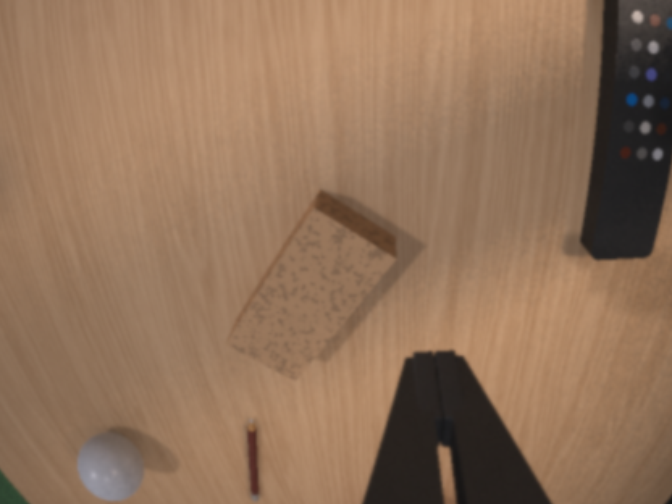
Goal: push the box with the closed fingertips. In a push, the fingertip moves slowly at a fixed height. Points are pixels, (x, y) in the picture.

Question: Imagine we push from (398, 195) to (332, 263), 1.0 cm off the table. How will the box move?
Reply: It slides along with almost no turn.
